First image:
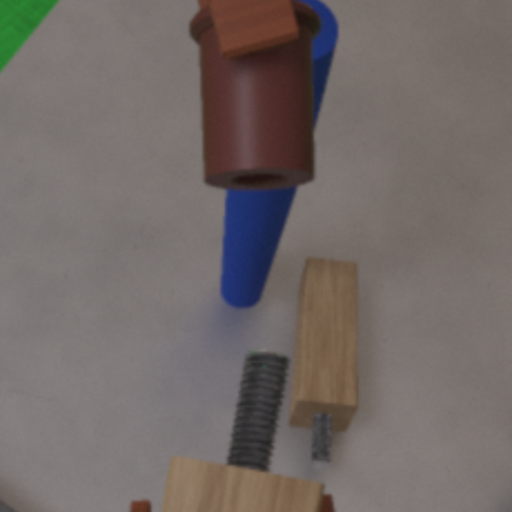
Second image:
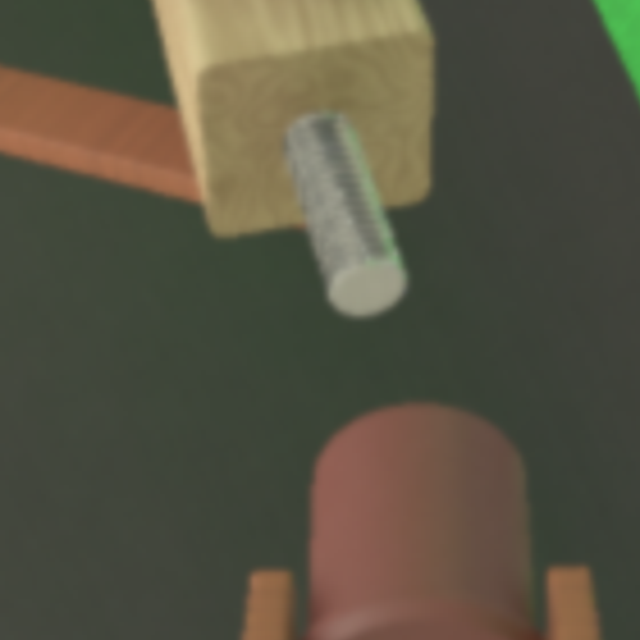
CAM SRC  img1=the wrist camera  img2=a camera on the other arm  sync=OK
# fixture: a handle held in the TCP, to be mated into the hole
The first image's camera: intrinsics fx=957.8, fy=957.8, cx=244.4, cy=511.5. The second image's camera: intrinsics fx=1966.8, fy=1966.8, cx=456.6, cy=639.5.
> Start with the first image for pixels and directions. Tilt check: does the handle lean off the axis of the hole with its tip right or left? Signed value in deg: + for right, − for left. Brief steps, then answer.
Tip at [268, 355]
20 mm back along its center line: [247, 470]
If it were straight, that would be at [271, 473]
The difference has a component of 23.8 px left
At about 5.9 px/mm, that's 23.8 / 5.9 = 4.0 mm
Its rear end leans asin(4.0 / 20) = 12° that way, so its tip points right
So: +12
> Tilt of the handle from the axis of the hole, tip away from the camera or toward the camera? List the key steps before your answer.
If it were straight, the handle would be seen about 89° from end-on
It's seen about 74° from end-on
Its rear end leans 89 - 74 = 15° toward the camera, so its tip points away from the camera
So: away
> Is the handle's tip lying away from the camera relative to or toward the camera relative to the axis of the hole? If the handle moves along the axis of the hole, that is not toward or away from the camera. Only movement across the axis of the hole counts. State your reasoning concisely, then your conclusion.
The first image: tip at [268, 355], hole at [259, 179]
The second image: tip at [368, 290], hole at [419, 486]
Let g be the gap along the axis, d the offset away from the first image's camera, and s the offset to the right in the first image
s ≈ 0.7 mm
In the first image it looks 28.2 mm out along the axis: 0.98 g + 0.19 d = 28.2
In the second image it looks -4.8 mm across the axis (right is positive): 1.0 d - 0.04 s = -4.8
Solving: g = 29.7 mm, d = -4.8 mm
So: toward
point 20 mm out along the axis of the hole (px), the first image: [262, 300]
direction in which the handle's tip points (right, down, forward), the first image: [0.18, -0.98, 0.11]
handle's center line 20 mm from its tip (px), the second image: [321, 148]
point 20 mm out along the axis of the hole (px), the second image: [417, 346]
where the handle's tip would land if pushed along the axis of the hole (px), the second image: [366, 490]
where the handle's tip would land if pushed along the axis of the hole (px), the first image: [263, 174]
